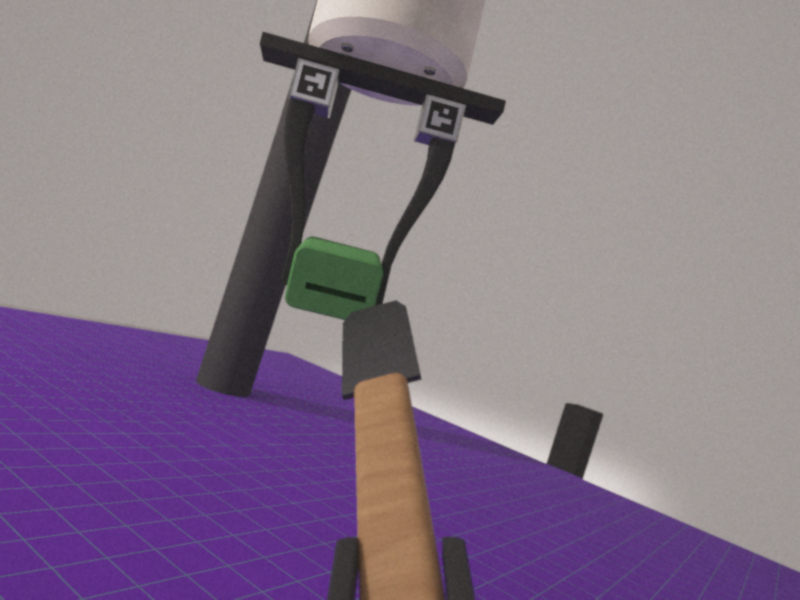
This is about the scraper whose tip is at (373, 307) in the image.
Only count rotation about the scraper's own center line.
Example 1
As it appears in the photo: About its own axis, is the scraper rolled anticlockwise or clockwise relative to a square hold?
anticlockwise

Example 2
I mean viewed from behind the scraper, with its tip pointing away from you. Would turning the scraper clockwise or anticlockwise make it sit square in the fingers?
clockwise

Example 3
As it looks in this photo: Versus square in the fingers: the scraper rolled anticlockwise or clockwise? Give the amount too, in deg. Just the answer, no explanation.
anticlockwise, 14.3°
